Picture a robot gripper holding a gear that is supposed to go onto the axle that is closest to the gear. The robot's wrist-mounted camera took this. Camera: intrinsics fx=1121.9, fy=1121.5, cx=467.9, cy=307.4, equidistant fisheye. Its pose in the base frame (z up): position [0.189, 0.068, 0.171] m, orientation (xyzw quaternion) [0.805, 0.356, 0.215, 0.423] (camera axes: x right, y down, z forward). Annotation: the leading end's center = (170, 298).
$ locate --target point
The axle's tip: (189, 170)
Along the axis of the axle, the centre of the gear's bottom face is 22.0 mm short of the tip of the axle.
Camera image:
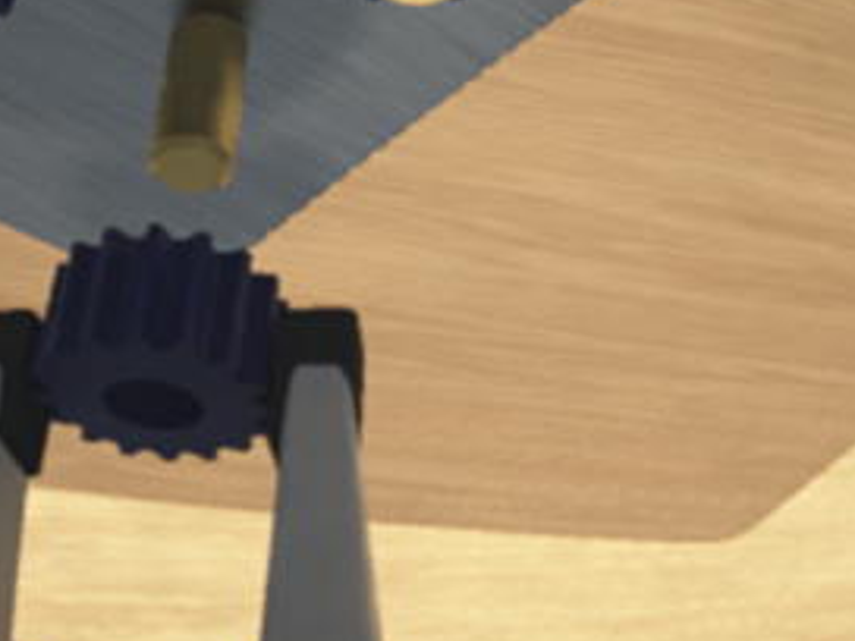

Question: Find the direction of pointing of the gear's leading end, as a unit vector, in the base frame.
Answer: [0.04, 0.02, -1.00]
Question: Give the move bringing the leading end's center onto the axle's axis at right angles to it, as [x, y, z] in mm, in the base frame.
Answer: [0.7, -0.5, 0.0]
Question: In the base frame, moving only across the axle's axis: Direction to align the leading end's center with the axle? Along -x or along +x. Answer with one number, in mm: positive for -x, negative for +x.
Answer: -0.7
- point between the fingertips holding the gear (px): (165, 334)
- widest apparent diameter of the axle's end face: 70 px
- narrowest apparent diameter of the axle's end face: 46 px
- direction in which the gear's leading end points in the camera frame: [0.00, -0.83, 0.56]
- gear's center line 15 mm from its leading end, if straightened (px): (159, 401)
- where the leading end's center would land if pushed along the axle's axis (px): (188, 166)
